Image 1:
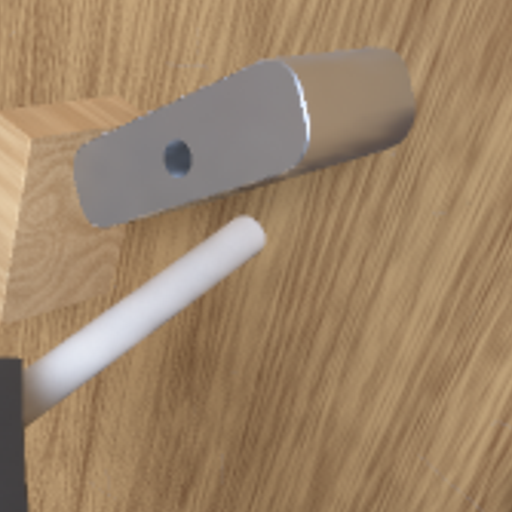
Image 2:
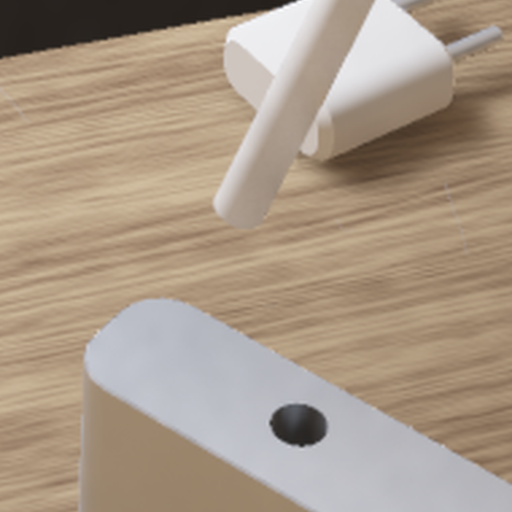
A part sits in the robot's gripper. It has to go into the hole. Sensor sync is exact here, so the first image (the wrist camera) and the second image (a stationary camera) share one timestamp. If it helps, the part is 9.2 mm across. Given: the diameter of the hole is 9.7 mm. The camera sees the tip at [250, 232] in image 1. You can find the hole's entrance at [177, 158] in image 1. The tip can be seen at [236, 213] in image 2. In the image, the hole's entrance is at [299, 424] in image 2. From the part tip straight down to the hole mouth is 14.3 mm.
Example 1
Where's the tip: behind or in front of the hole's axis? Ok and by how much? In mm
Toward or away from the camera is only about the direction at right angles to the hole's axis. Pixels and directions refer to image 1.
30.9 mm in front
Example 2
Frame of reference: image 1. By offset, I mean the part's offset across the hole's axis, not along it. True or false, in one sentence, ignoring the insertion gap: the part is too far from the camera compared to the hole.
False, it is not too far from the camera.
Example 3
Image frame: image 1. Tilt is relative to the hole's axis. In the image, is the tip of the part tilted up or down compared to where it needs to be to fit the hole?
up
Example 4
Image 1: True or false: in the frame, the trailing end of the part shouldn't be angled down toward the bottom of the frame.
True
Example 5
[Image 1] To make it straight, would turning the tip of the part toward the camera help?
No
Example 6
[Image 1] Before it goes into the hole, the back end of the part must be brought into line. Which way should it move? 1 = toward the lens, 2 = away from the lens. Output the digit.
1
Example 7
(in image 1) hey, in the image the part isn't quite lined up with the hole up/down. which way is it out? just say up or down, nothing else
down
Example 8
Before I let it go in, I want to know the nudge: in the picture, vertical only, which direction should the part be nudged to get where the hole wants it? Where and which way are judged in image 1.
Up
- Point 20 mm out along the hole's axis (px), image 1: [120, 170]
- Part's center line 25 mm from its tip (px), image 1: [168, 292]
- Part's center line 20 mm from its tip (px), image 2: [281, 124]
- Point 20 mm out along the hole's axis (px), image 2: [308, 341]
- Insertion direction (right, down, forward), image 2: [-0.01, 0.76, 0.65]
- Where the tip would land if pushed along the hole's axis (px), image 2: [231, 273]
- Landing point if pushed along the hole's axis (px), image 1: [291, 220]
